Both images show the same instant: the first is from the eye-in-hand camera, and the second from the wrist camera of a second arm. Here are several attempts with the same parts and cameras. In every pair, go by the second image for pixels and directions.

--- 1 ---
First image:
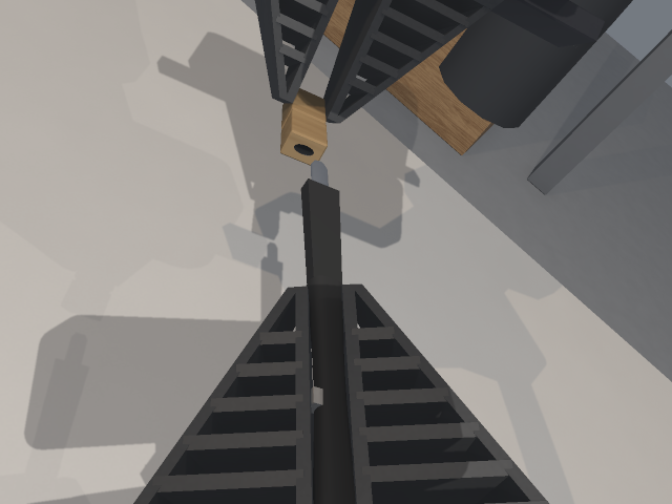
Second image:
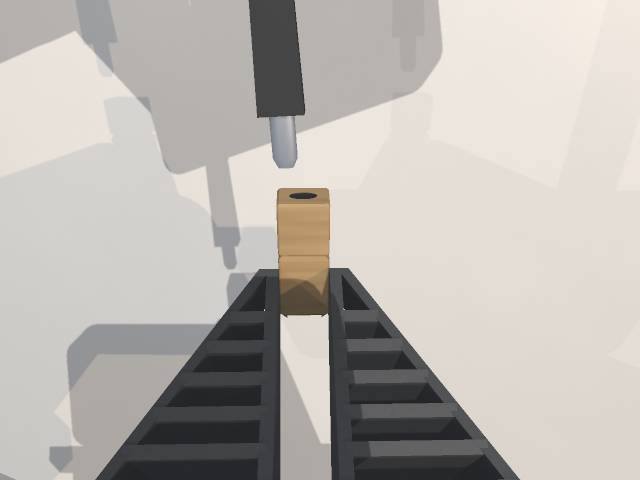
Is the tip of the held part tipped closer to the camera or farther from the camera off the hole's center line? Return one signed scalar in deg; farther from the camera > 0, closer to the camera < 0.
-6

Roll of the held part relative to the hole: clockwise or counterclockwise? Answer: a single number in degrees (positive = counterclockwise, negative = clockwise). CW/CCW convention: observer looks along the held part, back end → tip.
-2

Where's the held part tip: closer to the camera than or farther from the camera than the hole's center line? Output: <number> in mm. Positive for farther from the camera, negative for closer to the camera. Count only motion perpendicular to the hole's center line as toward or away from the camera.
-1.7

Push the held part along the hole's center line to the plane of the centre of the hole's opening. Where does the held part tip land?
[286, 200]

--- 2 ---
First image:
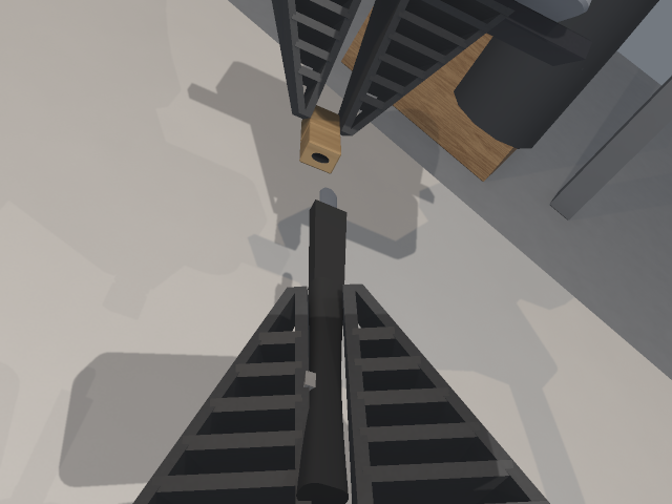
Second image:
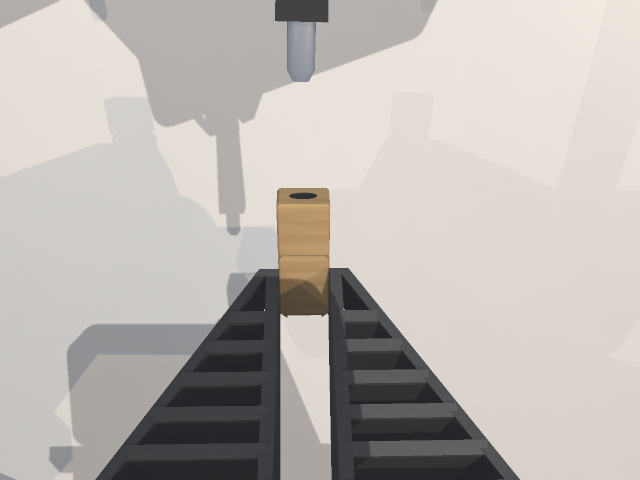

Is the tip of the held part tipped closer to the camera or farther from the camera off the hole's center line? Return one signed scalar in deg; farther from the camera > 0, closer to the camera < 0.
0

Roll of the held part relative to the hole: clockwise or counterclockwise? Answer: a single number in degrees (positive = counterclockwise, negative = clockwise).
0

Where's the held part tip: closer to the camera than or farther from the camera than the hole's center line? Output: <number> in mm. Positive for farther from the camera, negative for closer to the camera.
-3.9

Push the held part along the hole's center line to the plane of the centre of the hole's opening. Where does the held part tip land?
[302, 206]

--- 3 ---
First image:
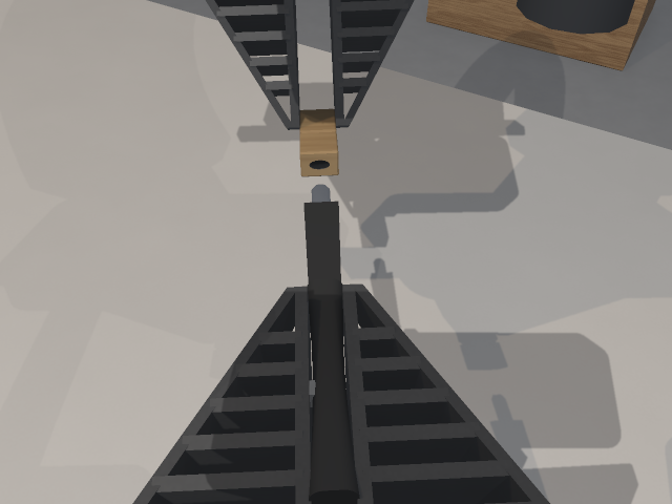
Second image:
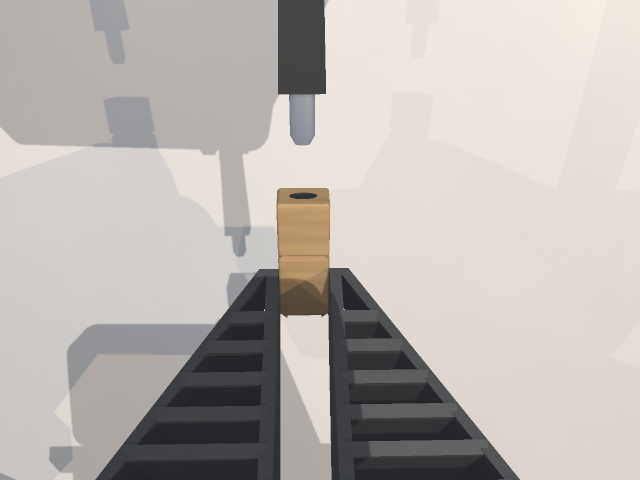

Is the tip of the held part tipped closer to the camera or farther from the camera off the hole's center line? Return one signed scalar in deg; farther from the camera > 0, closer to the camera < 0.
0

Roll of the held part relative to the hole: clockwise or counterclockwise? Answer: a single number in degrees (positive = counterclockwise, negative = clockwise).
0

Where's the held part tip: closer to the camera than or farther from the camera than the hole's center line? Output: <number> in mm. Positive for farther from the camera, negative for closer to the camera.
0.0

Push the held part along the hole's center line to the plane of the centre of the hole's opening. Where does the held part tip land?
[303, 195]
